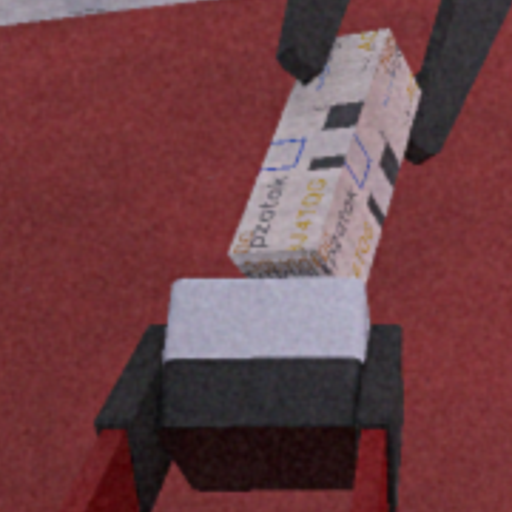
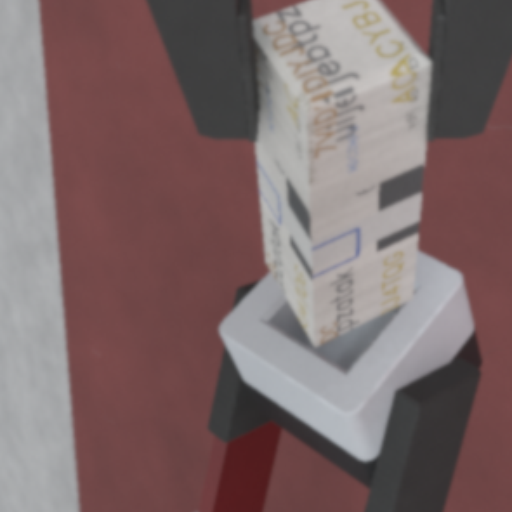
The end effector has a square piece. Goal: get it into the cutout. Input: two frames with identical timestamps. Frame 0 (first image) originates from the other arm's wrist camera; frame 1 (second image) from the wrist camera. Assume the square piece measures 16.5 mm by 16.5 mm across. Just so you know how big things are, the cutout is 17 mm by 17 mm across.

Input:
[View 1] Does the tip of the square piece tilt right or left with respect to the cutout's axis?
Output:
Left

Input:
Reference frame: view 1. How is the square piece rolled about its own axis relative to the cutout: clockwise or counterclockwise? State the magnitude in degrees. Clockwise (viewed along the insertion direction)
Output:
22° clockwise

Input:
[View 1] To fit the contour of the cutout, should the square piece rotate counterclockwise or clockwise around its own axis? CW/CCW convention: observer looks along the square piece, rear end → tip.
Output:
Counterclockwise

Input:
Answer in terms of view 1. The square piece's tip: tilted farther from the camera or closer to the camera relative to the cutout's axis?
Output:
Closer

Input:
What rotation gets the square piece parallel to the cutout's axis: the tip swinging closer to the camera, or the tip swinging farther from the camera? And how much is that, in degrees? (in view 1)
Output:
3° farther

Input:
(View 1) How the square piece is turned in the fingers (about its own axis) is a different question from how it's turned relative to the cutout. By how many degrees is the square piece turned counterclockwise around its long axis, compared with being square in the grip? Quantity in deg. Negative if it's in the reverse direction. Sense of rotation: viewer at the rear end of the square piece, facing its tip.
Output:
28

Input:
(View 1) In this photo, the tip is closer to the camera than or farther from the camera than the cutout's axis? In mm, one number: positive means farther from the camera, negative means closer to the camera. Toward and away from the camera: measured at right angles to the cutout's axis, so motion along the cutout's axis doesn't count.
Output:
-1
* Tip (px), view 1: [292, 287]
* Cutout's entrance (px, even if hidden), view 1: [279, 321]
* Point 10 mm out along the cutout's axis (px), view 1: [283, 268]
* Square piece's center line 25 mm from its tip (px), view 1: [331, 173]
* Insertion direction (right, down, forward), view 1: [0.02, 0.88, -0.47]
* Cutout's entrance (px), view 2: [340, 302]
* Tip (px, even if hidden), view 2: [338, 284]
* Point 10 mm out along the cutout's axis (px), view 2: [325, 263]
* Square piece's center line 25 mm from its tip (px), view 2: [338, 184]
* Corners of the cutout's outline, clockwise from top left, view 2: [335, 243], [414, 286], [346, 367], [266, 317]
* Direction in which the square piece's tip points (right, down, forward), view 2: [-0.05, 0.71, 0.70]
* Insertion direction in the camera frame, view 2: [0.17, 0.75, 0.64]
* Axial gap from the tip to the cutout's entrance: 6 mm
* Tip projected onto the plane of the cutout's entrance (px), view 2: [347, 308]
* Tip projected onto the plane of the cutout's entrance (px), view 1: [290, 320]
